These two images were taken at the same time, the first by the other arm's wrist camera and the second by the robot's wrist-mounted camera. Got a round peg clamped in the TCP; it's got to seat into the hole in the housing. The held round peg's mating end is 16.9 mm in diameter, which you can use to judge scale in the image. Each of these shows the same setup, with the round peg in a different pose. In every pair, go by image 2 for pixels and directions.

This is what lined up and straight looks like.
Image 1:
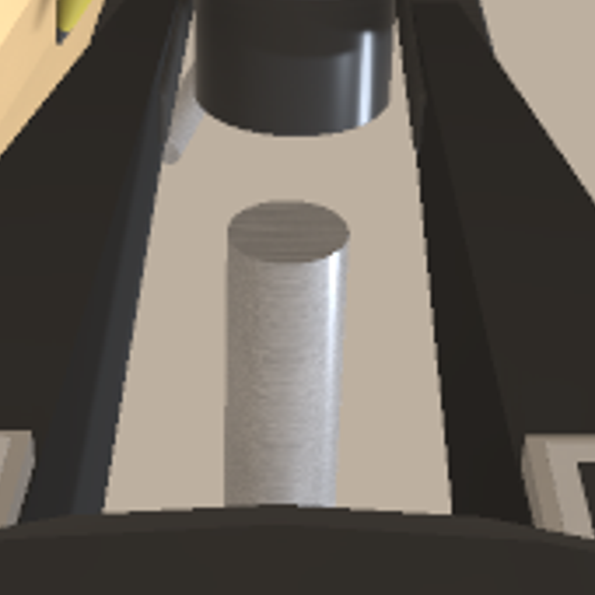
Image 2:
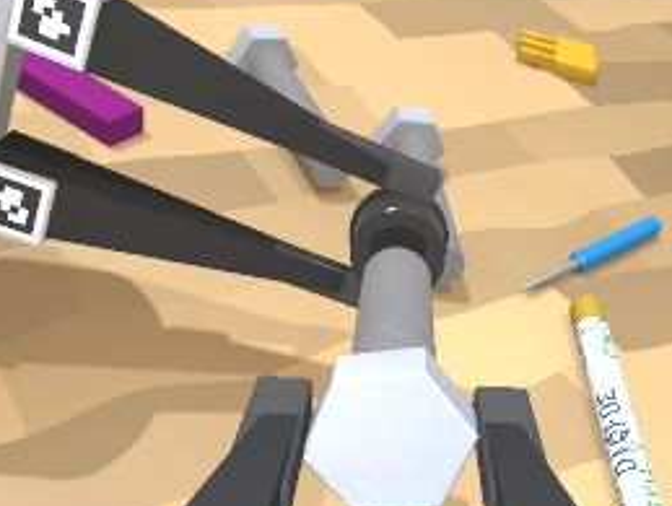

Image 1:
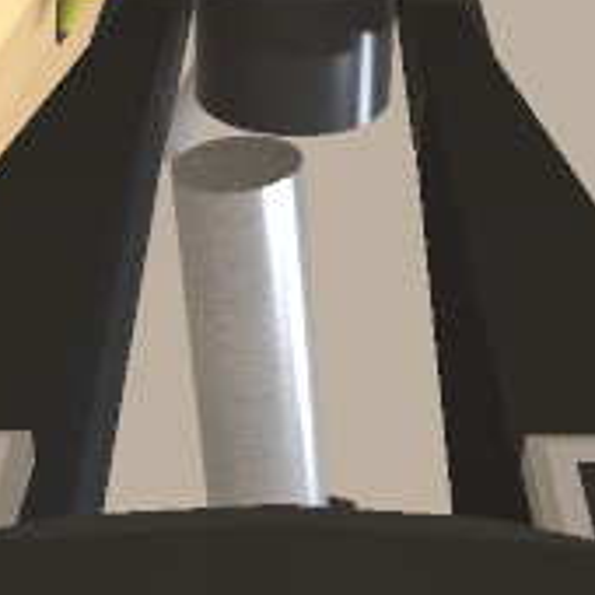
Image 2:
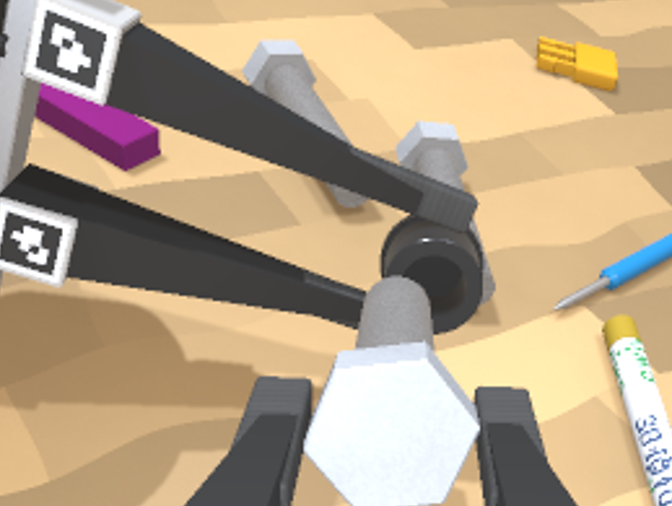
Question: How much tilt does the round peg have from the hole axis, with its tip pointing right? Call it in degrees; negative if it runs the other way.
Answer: 0
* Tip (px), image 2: (396, 309)

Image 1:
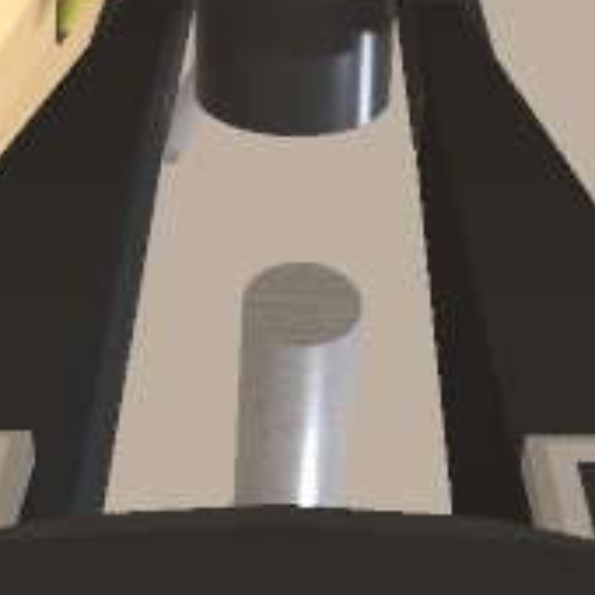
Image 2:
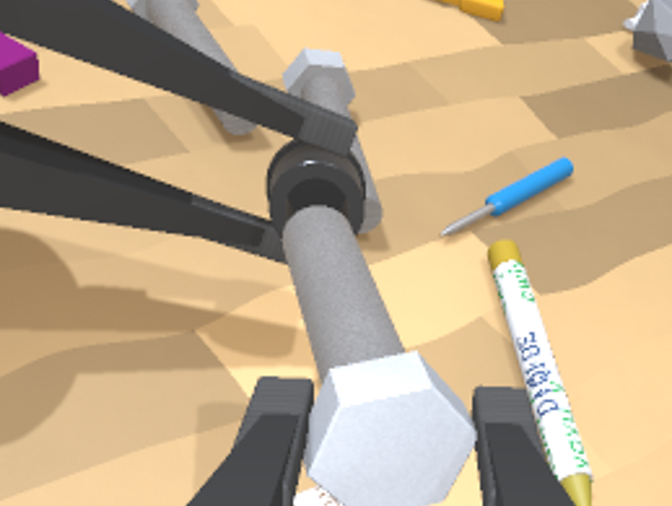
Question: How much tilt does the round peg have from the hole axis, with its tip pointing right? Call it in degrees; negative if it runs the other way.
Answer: -7
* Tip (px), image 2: (317, 239)
